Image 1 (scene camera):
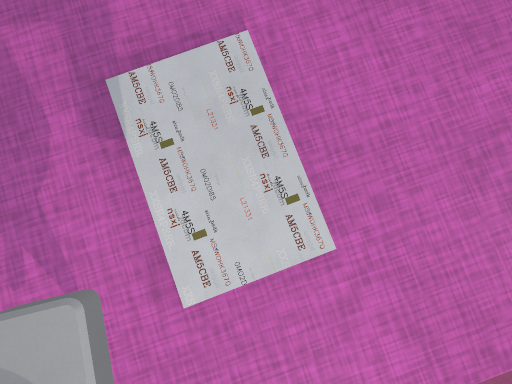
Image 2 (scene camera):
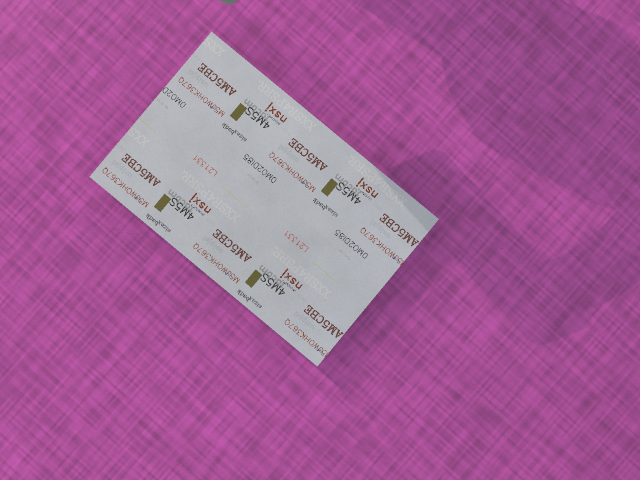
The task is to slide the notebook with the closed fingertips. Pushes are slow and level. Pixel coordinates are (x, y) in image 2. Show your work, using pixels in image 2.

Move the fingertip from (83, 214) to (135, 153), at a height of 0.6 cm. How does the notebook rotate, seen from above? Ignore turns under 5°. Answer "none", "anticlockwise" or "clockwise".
Center of mass: (265, 199)
Looking along the push, its line passes 6.5 cm left of the center of mass.
Pushing on the left turns it clockwise.
Answer: clockwise
